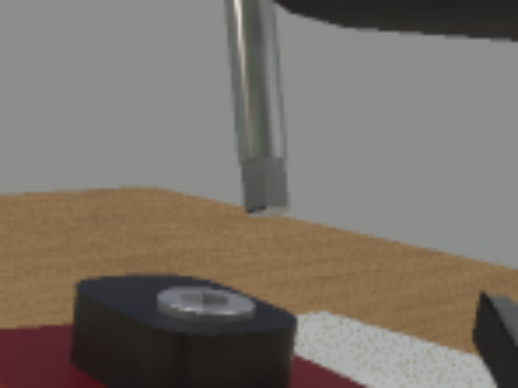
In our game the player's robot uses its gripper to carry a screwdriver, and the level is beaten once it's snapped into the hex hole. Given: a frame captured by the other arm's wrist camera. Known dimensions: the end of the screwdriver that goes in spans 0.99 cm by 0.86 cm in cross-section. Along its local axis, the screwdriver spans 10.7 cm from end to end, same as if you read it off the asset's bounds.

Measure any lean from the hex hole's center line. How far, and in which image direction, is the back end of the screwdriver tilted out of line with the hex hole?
11° to the left

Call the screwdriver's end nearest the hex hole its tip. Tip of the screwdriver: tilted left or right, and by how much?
Right by 11°

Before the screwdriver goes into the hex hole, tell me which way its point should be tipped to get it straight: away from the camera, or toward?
Away

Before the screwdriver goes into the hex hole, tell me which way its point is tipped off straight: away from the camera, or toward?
Toward

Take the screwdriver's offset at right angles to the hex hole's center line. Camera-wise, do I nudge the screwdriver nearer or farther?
nearer

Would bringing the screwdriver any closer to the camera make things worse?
No

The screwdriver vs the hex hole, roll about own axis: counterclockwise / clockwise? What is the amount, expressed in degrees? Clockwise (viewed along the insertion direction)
Can't tell exactly from this view: somewhere between 30° clockwise and 3° counterclockwise. I'd look again from closer, or from another side.

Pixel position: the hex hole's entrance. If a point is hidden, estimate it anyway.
(206, 299)

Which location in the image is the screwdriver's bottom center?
(267, 213)

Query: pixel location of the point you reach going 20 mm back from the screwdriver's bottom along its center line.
(259, 113)

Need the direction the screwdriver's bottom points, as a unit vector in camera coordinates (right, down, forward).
[0.08, 1.00, -0.05]

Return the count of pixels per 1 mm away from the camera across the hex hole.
1.3

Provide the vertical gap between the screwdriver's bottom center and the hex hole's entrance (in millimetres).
13.5

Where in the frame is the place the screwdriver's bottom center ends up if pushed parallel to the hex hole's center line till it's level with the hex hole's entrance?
(259, 279)

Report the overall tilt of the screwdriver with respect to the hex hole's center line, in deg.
21
